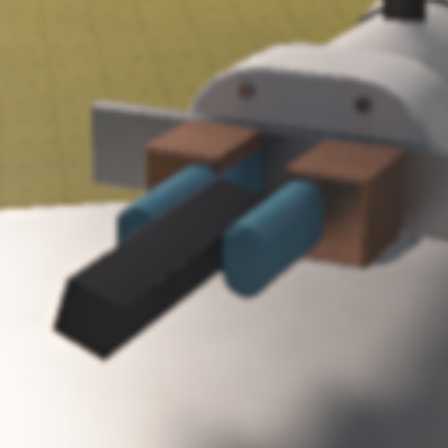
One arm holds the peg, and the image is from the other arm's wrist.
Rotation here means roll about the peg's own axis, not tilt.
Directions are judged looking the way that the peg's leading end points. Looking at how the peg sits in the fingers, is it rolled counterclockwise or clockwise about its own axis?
counterclockwise
